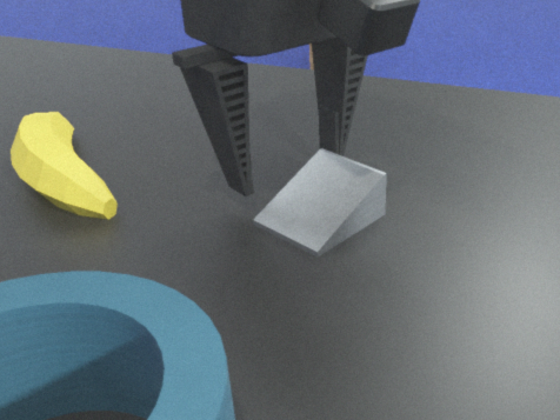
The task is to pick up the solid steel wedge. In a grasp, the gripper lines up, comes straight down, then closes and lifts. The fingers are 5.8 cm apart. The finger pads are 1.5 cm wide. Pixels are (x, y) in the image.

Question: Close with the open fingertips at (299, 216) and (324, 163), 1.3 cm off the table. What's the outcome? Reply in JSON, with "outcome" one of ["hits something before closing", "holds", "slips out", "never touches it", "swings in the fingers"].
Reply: {"outcome": "slips out"}
